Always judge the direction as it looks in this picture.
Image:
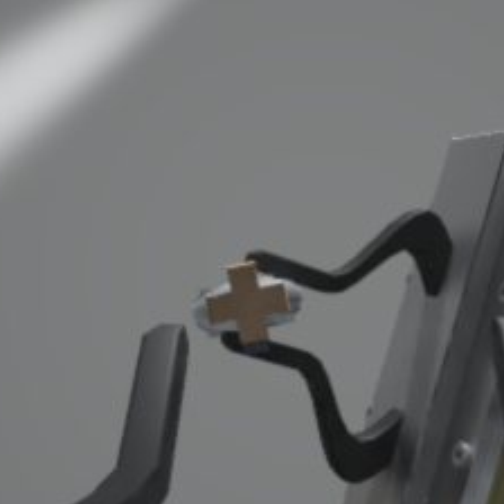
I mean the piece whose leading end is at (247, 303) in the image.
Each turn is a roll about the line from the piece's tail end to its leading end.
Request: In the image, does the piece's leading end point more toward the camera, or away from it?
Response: Toward
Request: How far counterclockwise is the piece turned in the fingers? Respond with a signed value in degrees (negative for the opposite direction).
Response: +28
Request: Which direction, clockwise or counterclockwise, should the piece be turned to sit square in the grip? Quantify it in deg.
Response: Clockwise, 28°
